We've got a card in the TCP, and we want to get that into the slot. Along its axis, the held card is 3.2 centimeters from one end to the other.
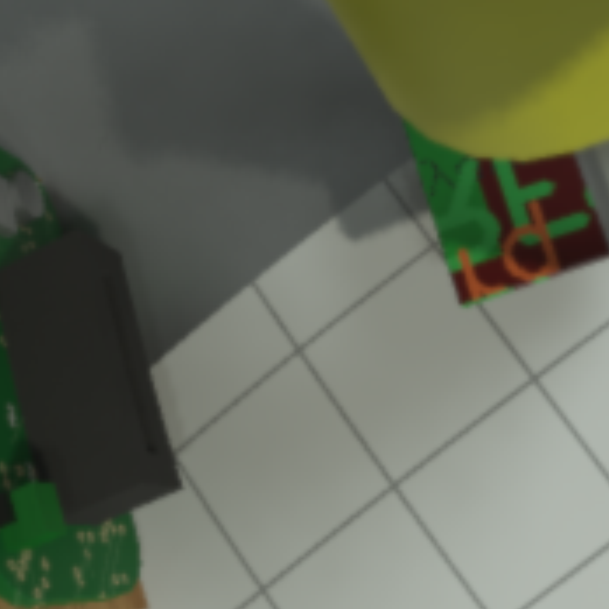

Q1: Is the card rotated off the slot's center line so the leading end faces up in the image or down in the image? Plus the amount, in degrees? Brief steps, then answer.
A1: Leading end at [430, 208]
10 mm back along its center line: [515, 178]
If it were straight, that would be at [514, 177]
The difference has a component of 1.7 px down in the image
At about 8.85 px/mm, that's 1.7 / 8.85 = 0.2 mm
Its rear end leans asin(0.2 / 10) = 1° that way, so its leading end points up in the image
So: Up, 1°
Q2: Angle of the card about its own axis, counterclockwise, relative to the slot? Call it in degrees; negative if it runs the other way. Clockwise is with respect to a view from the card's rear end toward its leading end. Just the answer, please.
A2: 3
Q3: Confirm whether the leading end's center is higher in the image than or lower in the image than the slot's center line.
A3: Higher
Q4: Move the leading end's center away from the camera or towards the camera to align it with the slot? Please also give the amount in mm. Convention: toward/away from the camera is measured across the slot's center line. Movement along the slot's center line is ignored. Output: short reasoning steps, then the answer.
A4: Leading end at [430, 208], slot at [128, 359]
Gap along the axis ≈ 42.5 mm
Pushed straight in, it lands at [104, 349]
Its miss has a component of 18.5 px towards the camera
Scale that way ≈ 3.24 px/mm
Offset = 18.5 / 3.24 = 5.7 mm
So: Away, 5.7 mm
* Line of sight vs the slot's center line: 67°
